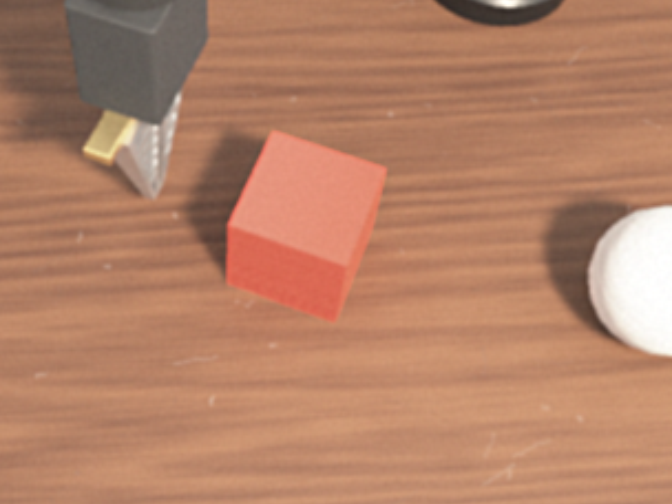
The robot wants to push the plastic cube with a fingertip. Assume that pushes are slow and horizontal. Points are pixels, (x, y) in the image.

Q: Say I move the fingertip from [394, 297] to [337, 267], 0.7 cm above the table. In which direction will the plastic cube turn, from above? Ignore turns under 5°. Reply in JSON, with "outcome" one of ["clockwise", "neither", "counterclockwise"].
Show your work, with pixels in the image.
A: In the image, it goes mostly left.
The center of mass is at [304, 227]. Projected to the push's height, it's at [301, 249].
The push's line passes through the center of mass.
Pushing left, through the center of mass, slides it with almost no turn.
Answer: {"outcome": "neither"}
